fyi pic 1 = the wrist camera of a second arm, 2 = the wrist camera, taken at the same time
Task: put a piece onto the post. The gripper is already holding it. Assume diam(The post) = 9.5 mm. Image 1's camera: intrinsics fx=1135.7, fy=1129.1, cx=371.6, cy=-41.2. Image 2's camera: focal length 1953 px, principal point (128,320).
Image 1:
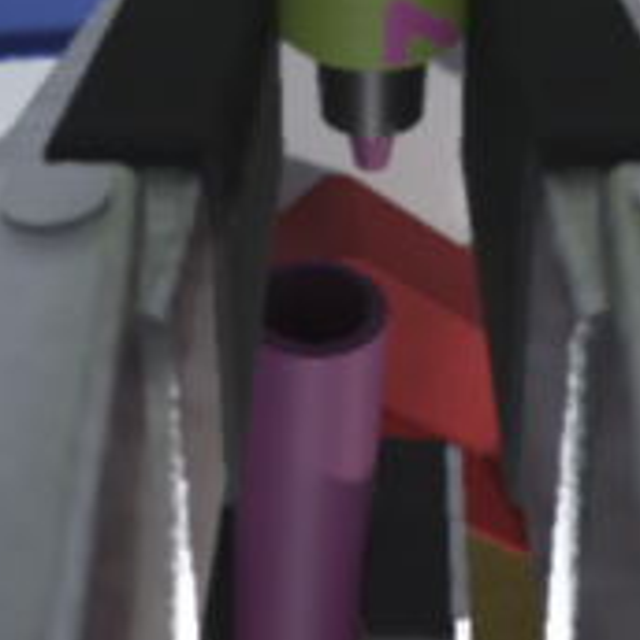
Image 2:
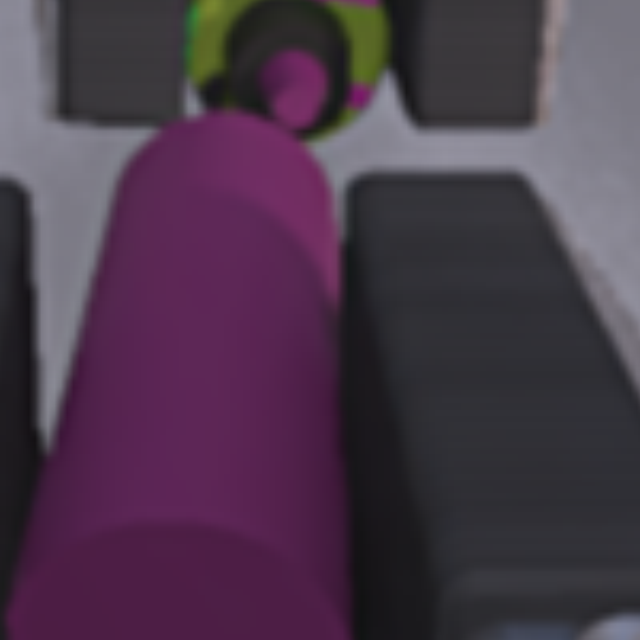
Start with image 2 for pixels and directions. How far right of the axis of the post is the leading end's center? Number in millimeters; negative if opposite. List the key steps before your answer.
Leading end at (223,218), post at (295,107)
Gap along the axis ≈ 16.1 mm
Pushed straight on, it lands at (218,130)
Its miss has a component of 80.1 px left
Scale that way ≈ 14.9 px/mm
Offset = 80.1 / 14.9 = 5.4 mm
Answer: -5.4
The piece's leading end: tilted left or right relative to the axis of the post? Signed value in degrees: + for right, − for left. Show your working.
Leading end at (223,218)
30 mm back along its center line: (197,456)
If it were straight, that would be at (237,457)
The difference has a component of 39.3 px left
At about 21.72 px/mm, that's 39.3 / 21.72 = 1.8 mm
Its tail end leans asin(1.8 / 30) = 3° that way, so its leading end points right
Answer: 3
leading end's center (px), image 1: (314,303)
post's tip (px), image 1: (371,162)
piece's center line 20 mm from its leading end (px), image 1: (305,466)
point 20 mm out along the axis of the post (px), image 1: (371,349)
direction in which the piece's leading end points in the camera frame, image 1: [0.06, -0.92, -0.38]
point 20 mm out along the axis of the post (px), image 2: (315,216)
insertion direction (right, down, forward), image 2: [0.02, -0.41, 0.91]
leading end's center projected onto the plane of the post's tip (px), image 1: (311,151)
